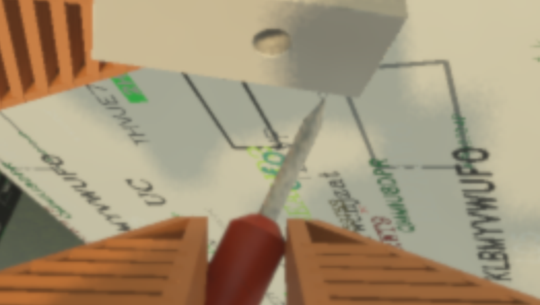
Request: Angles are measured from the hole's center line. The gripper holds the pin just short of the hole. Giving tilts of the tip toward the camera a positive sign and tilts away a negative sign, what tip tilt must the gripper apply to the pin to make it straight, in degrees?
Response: -10°

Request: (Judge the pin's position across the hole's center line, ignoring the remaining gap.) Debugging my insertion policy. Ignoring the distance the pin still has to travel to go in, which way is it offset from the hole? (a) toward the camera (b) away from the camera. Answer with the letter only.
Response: b

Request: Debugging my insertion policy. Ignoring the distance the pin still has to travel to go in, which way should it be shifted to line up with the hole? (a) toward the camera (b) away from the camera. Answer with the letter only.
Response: a

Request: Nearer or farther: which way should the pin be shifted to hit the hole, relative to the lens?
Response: Nearer

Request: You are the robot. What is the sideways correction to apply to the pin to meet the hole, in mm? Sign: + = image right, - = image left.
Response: -6 mm

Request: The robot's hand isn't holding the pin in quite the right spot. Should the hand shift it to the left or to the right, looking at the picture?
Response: It should shift it to the left.

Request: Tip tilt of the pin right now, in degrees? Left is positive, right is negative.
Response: -26°
